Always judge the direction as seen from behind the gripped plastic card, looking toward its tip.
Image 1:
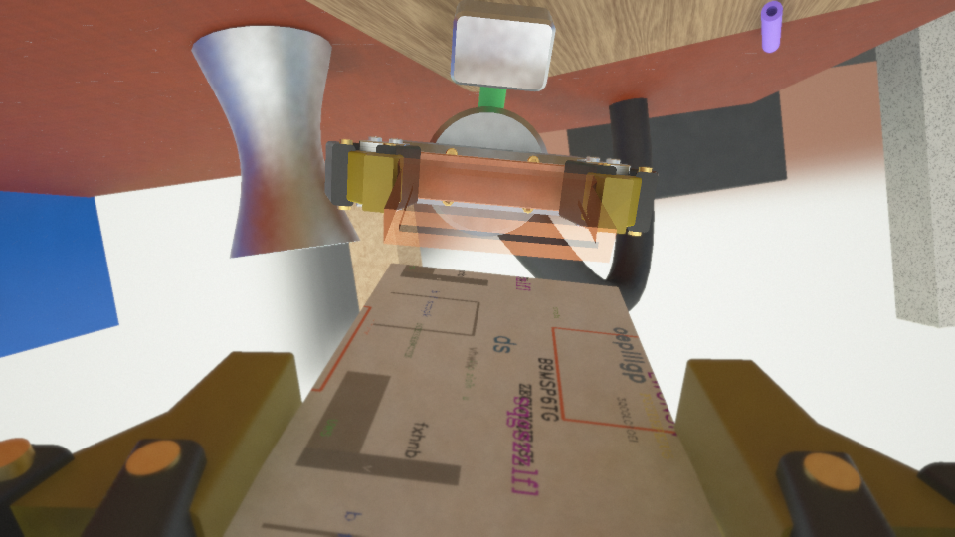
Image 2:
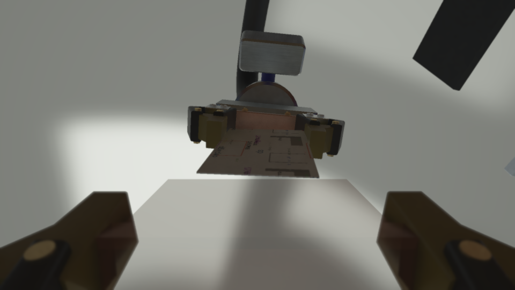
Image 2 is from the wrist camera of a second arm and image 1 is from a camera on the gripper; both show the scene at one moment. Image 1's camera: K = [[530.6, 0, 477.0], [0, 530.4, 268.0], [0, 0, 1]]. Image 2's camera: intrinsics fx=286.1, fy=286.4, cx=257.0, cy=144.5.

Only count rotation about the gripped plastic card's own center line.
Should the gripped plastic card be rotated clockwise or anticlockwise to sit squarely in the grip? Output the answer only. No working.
Anticlockwise
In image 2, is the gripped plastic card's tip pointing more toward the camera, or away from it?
Toward
